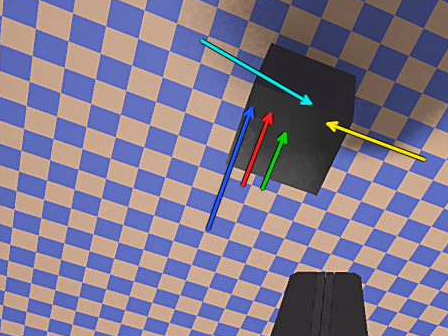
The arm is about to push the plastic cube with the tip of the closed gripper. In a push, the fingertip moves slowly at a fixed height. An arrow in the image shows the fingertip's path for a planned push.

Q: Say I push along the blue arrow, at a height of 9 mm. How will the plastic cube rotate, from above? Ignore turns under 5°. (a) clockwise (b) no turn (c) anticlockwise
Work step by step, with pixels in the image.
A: The push goes from (208, 228) to (251, 108).
In the image, it goes mostly up.
The center of mass is at (293, 118). Projected to the push's height, it's at (295, 111).
The push's line passes left of the center of mass.
Pushing up, left of the center of mass, turns it clockwise.
Answer: a
